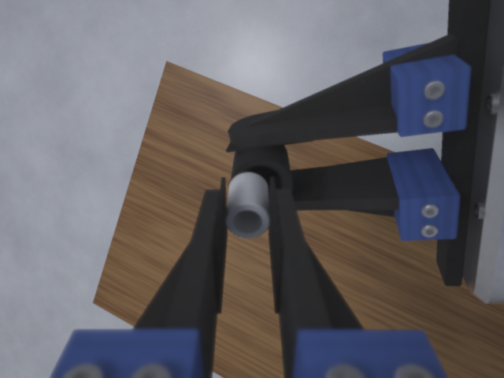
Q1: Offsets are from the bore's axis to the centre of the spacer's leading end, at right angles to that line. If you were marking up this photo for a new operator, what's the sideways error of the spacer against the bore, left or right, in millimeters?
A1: Left, 4.1 mm
